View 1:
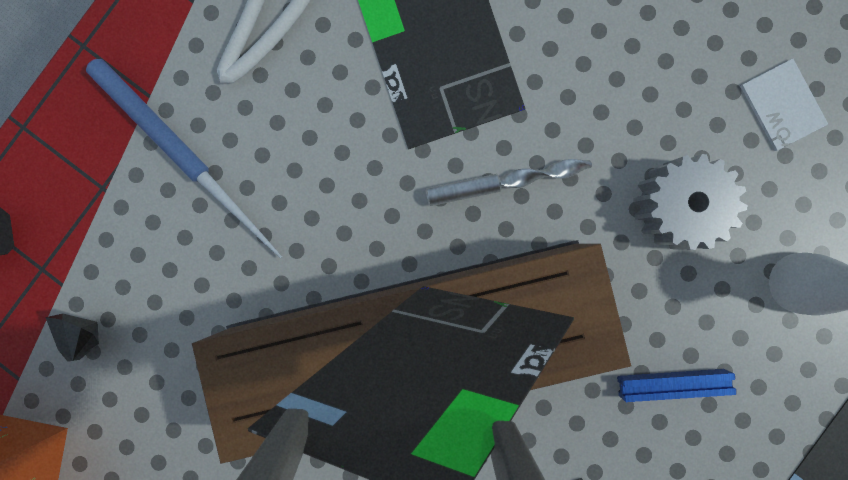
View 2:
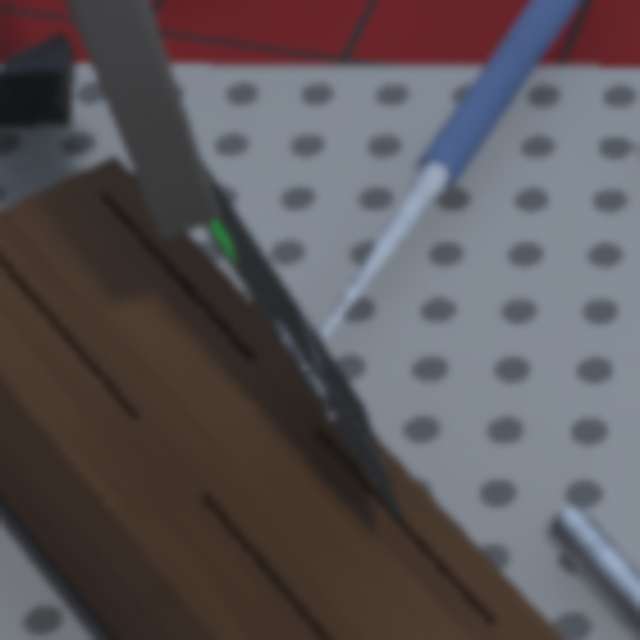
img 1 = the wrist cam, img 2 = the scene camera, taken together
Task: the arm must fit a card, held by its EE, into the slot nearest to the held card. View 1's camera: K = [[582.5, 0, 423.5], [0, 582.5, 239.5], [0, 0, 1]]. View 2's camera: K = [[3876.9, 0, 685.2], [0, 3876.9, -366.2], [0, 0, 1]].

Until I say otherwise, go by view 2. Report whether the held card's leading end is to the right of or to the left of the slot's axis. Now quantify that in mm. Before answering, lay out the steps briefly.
Tip at (380, 460), slot at (402, 522)
Gap along the axis ≈ 14.6 mm
Pushed straight in, it lands at (387, 521)
Its miss has a component of 15.3 px left
Scale that way ≈ 5.97 px/mm
Offset = 15.3 / 5.97 = 2.6 mm
=> Left, 2.6 mm

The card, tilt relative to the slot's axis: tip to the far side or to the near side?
Near side

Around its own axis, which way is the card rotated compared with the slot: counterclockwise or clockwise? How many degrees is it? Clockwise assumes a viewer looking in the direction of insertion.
Clockwise, 18 degrees

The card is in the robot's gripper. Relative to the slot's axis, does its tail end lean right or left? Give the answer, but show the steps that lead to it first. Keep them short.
Tip at (380, 460)
50 mm back along its center line: (220, 218)
If it were straight, that would be at (356, 238)
The difference has a component of 135.7 px left
At about 6.24 px/mm, that's 135.7 / 6.24 = 21.7 mm
Its tail end leans asin(21.7 / 50) = 26° that way, so its tip points right
=> Left

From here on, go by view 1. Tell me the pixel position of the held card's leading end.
(493, 301)

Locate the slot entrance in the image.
(493, 291)

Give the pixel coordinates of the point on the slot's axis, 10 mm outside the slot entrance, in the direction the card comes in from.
(496, 293)

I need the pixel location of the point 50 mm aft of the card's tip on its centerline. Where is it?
(421, 379)

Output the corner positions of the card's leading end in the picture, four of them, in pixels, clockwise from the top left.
(426, 286), (569, 316), (569, 318), (426, 288)

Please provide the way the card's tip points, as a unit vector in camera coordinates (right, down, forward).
[0.48, -0.33, 0.81]

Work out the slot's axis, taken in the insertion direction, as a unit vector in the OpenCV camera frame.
[0.03, 0.01, 1.00]

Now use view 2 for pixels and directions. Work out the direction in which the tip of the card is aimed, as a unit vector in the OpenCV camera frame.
[0.51, 0.84, 0.21]

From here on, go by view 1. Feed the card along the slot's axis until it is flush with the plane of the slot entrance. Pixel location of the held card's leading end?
(490, 297)
